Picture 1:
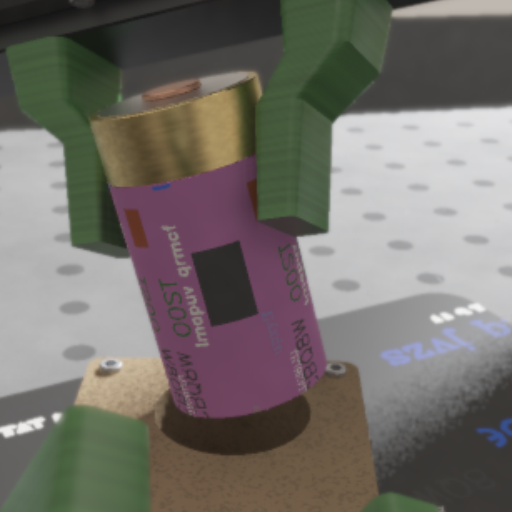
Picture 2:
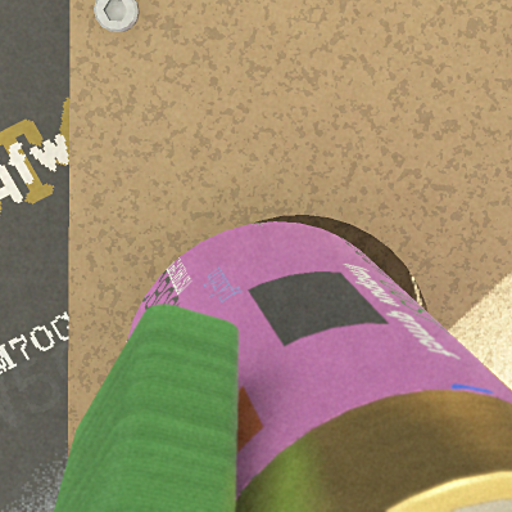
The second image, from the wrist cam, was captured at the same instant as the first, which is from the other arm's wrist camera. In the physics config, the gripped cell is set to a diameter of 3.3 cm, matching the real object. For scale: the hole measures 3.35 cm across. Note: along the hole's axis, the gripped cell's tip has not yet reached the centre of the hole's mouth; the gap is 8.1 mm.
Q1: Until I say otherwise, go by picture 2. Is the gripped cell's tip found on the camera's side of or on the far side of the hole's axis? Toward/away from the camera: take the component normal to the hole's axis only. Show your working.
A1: Picture 2: tip at (268, 356), hole at (300, 346)
Picture 1: tip at (250, 379), hole at (232, 410)
Let g be the gap along the axis, d the offset away from picture 2's camera, and s the offset to the right in picture 2
s ≈ -3.8 mm
In picture 2 it looks 1.2 mm out along the axis: 0.27 g + 0.96 d + 0.05 s = 1.2
In picture 1 it looks 6.3 mm out along the axis: 0.85 g + 0.53 d + 0.03 s = 6.3
Solving: g = 8.1 mm, d = -0.8 mm
So: camera's side
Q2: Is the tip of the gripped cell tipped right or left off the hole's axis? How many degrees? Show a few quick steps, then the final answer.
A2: Tip at (268, 356)
30 mm back along its center line: (340, 478)
If it were straight, that would be at (256, 452)
The difference has a component of 85.4 px right
At about 11.15 px/mm, that's 85.4 / 11.15 = 7.7 mm
Its rear end leans asin(7.7 / 30) = 15° that way, so its tip points left
So: left, 15°
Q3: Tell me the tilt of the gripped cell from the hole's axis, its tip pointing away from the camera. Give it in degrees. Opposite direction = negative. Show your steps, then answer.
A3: Tip at (268, 356)
30 mm back along its center line: (340, 478)
If it were straight, that would be at (256, 452)
The difference has a component of 28.7 px away from the camera
At about 10.67 px/mm, that's 28.7 / 10.67 = 2.7 mm
Its rear end leans asin(2.7 / 30) = 5° that way, so its tip points towards the camera
So: -5
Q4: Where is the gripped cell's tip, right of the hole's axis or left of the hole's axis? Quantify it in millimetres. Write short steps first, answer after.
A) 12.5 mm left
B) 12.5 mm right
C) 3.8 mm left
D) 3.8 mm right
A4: Tip at (268, 356), hole at (300, 346)
Gap along the axis ≈ 8.1 mm
Pushed straight in, it lands at (270, 338)
Its miss has a component of 30.3 px left
Scale that way ≈ 8.0 px/mm
Offset = 30.3 / 8.0 = 3.8 mm
So: C
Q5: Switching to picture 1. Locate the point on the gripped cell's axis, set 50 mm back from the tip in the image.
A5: (187, 149)
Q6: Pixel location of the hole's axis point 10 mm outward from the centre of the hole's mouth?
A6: (232, 369)
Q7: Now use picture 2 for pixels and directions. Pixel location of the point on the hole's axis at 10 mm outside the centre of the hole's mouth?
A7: (299, 369)
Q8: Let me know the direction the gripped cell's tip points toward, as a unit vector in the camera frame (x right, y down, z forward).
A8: [-0.34, -0.24, 0.91]
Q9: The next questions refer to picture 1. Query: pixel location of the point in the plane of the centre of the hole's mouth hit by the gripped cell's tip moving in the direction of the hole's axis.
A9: (250, 412)
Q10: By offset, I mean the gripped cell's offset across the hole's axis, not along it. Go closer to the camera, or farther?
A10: Farther.
